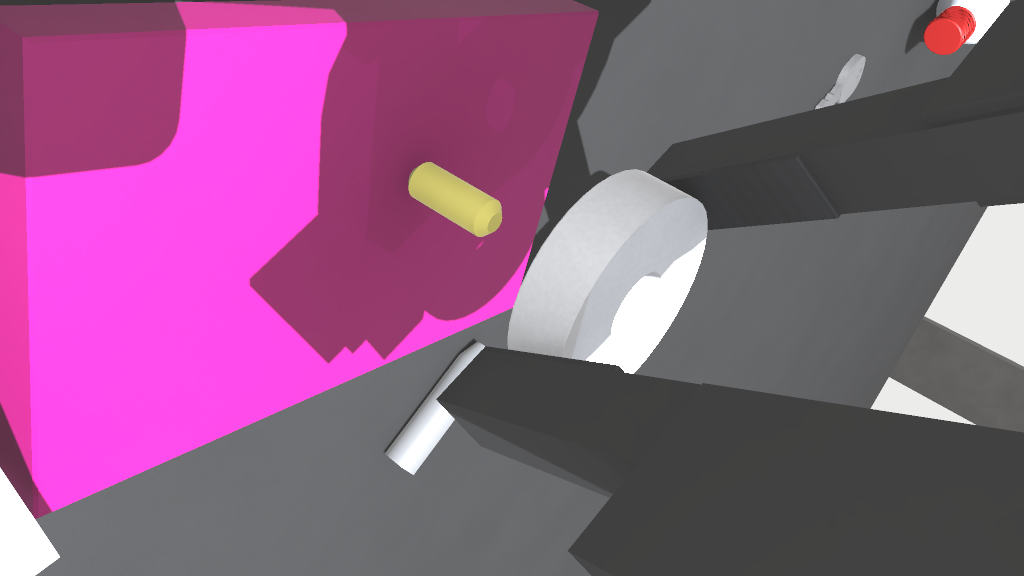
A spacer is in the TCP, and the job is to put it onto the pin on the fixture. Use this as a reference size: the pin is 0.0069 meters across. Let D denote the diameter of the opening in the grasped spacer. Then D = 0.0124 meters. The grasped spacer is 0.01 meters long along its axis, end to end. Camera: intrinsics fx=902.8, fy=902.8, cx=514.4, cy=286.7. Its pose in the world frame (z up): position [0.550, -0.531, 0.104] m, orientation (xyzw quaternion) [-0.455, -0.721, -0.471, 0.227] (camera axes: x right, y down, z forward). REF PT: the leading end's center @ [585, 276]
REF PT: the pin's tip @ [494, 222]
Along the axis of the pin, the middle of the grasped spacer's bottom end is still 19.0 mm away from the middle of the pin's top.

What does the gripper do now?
It's lined up and straight, so slide it straight on.
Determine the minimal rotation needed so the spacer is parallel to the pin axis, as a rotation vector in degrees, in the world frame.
[-1, -1, 0]
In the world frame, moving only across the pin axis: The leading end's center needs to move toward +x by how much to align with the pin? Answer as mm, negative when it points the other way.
0.1
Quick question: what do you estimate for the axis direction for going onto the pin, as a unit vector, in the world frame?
[0.00, 0.00, -1.00]
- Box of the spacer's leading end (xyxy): [506, 168, 656, 376]
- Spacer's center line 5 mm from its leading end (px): [611, 292]
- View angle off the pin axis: 59.8 degrees
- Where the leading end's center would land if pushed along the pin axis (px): [494, 222]
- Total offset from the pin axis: 0.1 mm
